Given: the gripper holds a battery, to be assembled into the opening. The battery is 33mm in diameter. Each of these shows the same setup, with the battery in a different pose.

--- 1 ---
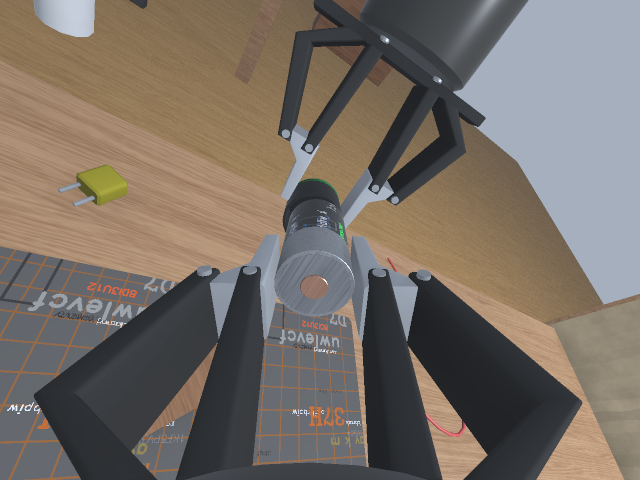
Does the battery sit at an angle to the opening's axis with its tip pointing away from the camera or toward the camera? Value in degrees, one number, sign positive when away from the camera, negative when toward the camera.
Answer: 0.4

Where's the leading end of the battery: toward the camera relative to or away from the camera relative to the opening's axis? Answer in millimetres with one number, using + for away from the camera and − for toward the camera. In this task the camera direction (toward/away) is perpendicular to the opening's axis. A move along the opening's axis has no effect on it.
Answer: -0.7

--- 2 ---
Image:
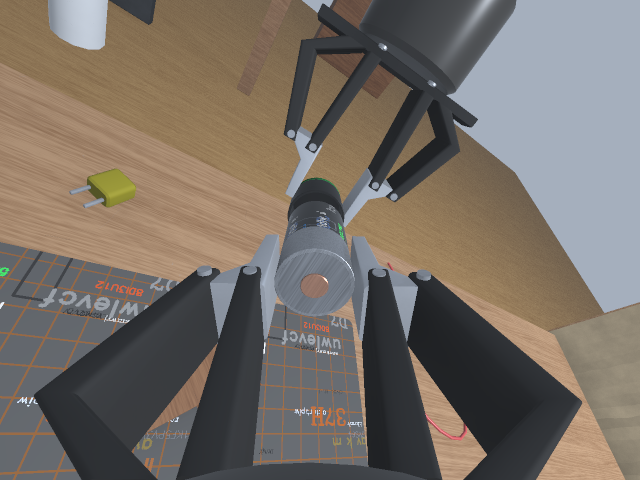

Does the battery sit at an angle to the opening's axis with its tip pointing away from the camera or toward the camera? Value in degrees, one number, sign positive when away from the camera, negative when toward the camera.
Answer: 0.0

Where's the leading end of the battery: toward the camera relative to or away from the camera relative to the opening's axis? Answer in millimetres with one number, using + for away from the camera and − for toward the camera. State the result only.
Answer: 0.0

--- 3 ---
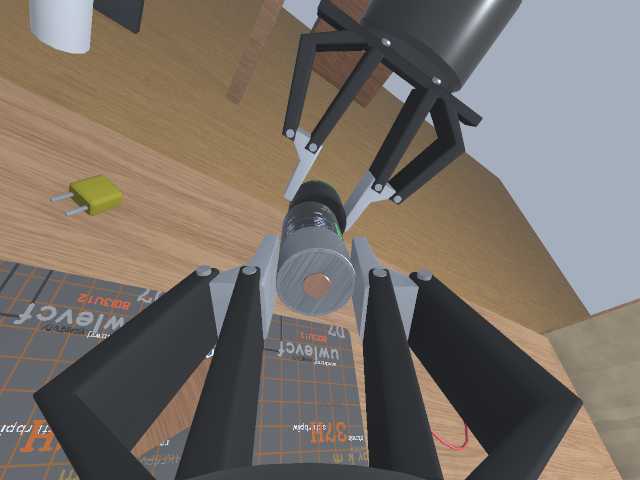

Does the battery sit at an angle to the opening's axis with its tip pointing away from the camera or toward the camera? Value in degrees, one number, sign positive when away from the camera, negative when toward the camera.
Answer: -1.1

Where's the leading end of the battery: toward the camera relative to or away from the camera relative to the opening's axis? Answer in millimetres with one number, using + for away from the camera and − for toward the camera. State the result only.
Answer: 1.6

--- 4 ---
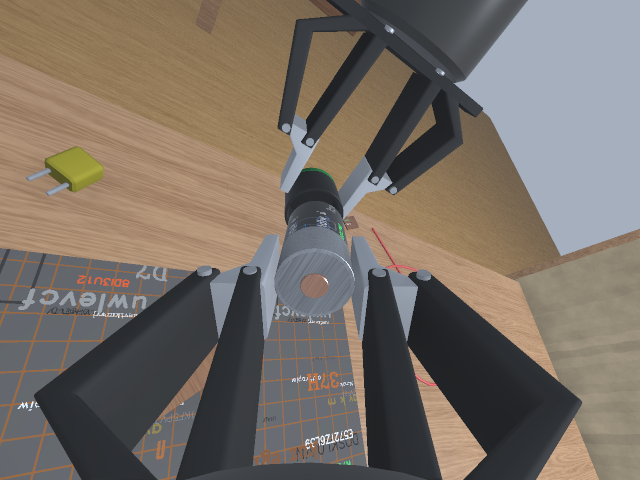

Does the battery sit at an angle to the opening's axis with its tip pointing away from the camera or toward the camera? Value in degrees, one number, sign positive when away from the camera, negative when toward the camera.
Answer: 10.1

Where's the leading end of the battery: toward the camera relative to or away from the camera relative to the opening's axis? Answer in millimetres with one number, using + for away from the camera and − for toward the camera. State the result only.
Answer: 2.2

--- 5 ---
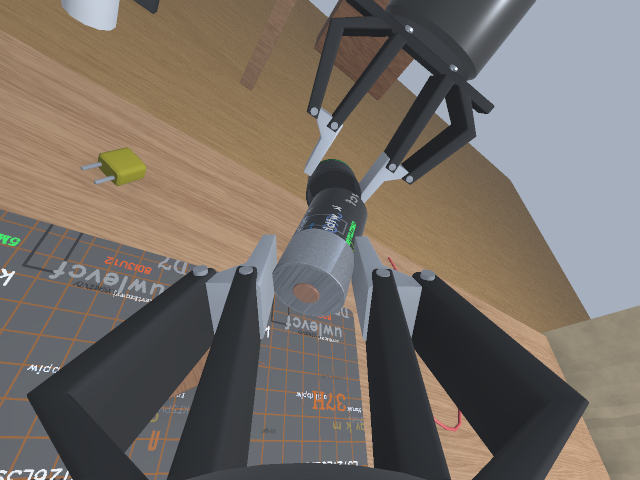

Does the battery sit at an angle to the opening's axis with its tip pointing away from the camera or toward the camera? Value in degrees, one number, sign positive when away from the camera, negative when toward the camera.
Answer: -11.2

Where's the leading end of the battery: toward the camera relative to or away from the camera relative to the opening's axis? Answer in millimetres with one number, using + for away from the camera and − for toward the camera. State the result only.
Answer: 1.7

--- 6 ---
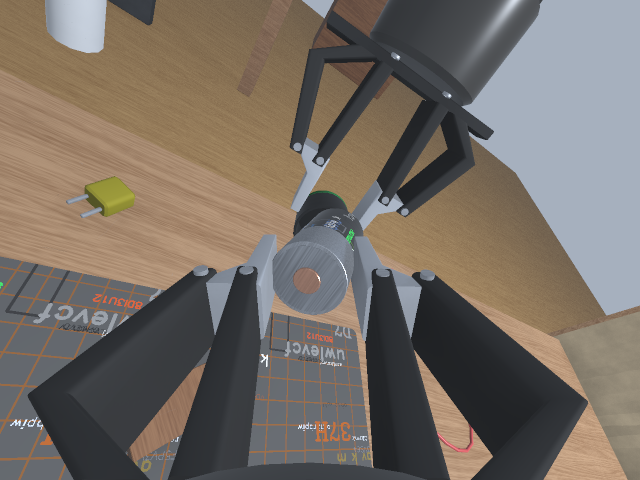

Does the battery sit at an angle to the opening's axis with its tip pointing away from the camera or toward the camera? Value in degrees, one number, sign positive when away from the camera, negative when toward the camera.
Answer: 7.6

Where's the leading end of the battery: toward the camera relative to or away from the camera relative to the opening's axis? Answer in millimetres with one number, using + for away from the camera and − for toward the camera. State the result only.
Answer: -0.7

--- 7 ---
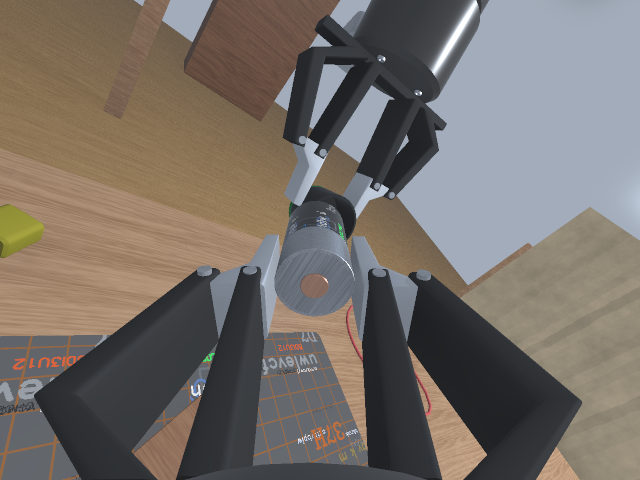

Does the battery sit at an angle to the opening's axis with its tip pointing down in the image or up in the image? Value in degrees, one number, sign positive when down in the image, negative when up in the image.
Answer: -4.0
